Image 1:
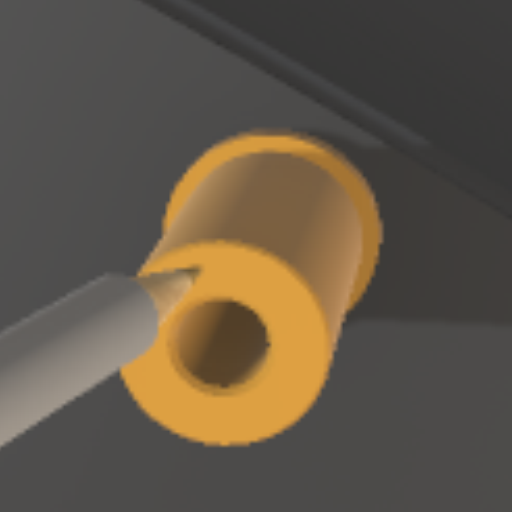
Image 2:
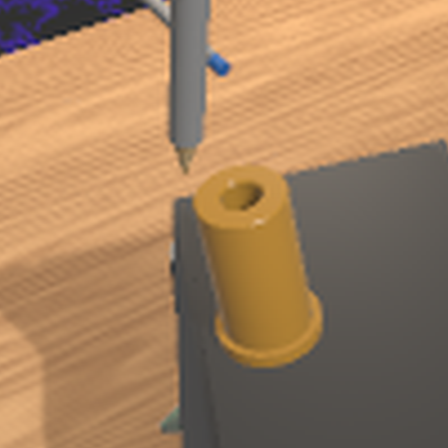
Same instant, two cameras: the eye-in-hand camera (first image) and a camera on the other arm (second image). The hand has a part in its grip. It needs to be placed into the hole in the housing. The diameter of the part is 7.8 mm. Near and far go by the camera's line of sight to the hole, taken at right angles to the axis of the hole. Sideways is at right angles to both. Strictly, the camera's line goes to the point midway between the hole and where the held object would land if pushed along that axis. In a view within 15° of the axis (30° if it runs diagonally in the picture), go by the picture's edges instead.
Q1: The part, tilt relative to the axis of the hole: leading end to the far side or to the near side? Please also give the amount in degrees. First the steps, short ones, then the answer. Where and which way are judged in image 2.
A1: If it were straight, the part would be seen about 52° from end-on
It's seen about 36° from end-on
Its rear end leans 52 - 36 = 16° to the near side, so its leading end points to the far side
=> 16 degrees to the far side

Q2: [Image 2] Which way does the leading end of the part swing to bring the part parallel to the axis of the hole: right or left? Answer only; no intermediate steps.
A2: right

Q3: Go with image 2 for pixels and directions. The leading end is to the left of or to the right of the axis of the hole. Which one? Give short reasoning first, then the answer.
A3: Leading end at (184, 173), hole at (240, 194)
Gap along the axis ≈ 14.6 mm
Pushed straight in, it lands at (197, 222)
Its miss has a component of 48.4 px left
Scale that way ≈ 4.3 px/mm
Offset = 48.4 / 4.3 = 11.3 mm
=> left

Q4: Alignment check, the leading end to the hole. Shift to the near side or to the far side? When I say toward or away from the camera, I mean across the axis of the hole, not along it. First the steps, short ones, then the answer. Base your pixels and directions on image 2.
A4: Image 2: leading end at (184, 173), hole at (240, 194)
Image 1: leading end at (198, 270), hole at (221, 345)
Let g be the gap along the axis, d the offset away from image 2's camera, and s the offset to the right in image 2
s ≈ -11.2 mm
In image 2 it looks 7.3 mm out along the axis: 0.77 g + 0.64 d + 0.01 s = 7.3
In image 1 it looks -4.9 mm across the axis (right is positive): 1.0 d - 0.09 s = -4.9
Solving: g = 14.5 mm, d = -5.9 mm
=> far side

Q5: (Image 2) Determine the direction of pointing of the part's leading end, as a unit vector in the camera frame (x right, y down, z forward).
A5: [-0.03, 0.66, 0.75]

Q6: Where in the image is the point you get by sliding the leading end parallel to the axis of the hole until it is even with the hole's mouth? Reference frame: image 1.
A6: (222, 228)
